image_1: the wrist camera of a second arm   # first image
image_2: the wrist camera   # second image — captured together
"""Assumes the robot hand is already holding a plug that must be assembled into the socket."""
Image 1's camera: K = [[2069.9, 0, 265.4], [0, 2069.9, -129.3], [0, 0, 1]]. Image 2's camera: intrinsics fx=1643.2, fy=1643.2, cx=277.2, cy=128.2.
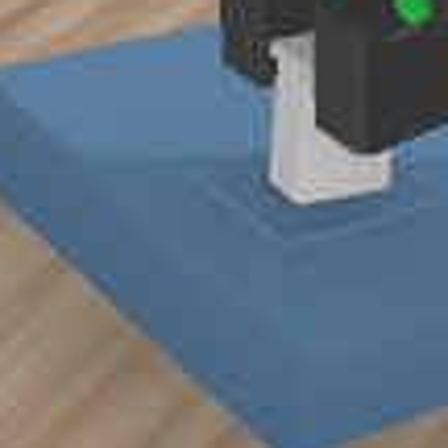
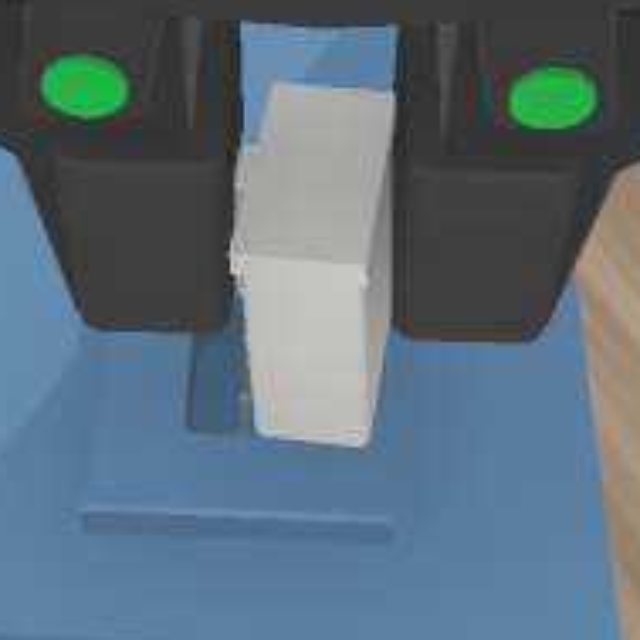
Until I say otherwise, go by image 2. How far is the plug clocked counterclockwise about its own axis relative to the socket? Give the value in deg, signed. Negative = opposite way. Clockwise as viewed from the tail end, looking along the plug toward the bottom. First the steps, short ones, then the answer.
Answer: Across its bottom, its midline runs from (272, 357) to (382, 369)
Matched to the socket, that would run from (271, 363) to (382, 363)
So it's rolled about 8° clockwise
Final answer: -8
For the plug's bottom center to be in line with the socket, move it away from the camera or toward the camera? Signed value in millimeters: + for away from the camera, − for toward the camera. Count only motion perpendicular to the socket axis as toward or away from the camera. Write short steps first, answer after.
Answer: Image 2: bottom at (326, 363), socket at (246, 355)
Image 1: bottom at (328, 184), socket at (317, 183)
Let g be the gap along the axis, d the offset away from image 2's camera, and s the offset to the right in image 2
s ≈ 6.3 mm
In image 2 it looks -0.5 mm out along the axis: 0.63 g + 0.78 d - 0.03 s = -0.5
In image 1 it looks 0.0 mm out along the axis: 0.88 g + 0.33 d - 0.36 s = 0.0
Solving: g = 3.9 mm, d = -3.6 mm
Final answer: 3.6
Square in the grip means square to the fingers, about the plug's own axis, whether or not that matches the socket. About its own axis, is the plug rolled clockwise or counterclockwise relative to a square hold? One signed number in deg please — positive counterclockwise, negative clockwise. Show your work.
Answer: Across its bottom, its midline runs from (272, 357) to (382, 369)
Square in the fingers, that would run from (271, 363) to (382, 363)
So it's rolled about 8° clockwise
Final answer: -8
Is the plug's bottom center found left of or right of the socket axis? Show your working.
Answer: Bottom at (326, 363), socket at (246, 355)
Gap along the axis ≈ 4.0 mm
Pushed straight in, it lands at (324, 395)
Its miss has a component of 79.3 px right
Scale that way ≈ 12.67 px/mm
Offset = 79.3 / 12.67 = 6.3 mm
Final answer: right
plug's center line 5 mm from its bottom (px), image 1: (331, 151)
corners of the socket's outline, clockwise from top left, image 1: (255, 180), (340, 157), (379, 186), (293, 210)
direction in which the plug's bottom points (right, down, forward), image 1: [-0.07, 0.95, 0.30]
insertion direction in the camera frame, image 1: [-0.11, 0.93, 0.35]
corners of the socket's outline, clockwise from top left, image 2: (197, 280), (305, 284), (300, 437), (182, 433)
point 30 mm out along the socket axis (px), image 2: (249, 73)
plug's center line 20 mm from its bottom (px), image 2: (317, 179)
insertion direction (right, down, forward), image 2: [-0.02, 0.73, 0.69]
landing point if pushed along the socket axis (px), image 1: (325, 209)
